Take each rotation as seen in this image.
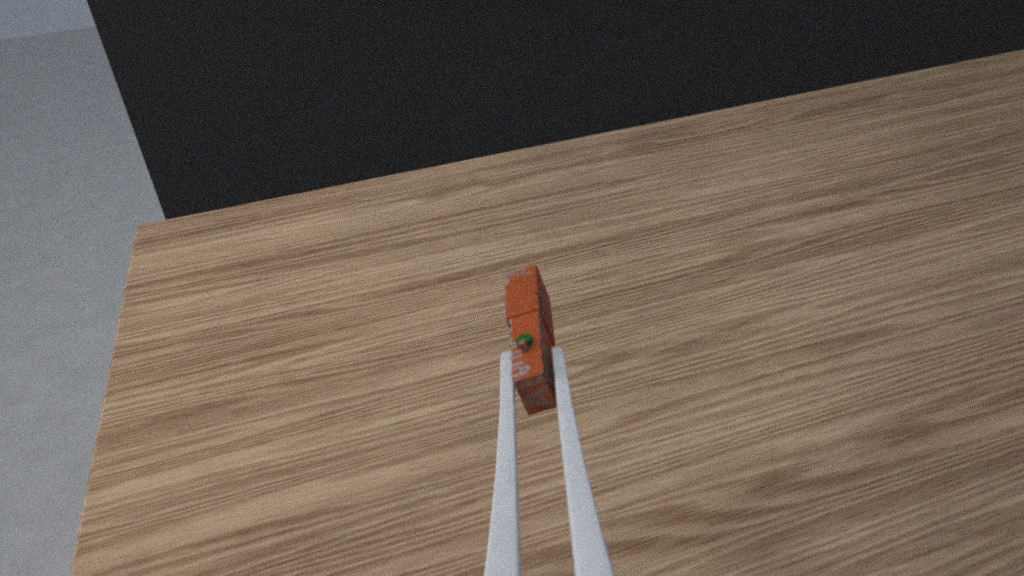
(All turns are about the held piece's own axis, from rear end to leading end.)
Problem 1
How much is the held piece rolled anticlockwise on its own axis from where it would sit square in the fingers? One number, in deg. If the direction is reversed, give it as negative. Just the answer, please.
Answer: +16

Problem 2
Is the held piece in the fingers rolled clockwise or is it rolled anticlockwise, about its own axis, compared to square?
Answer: Anticlockwise
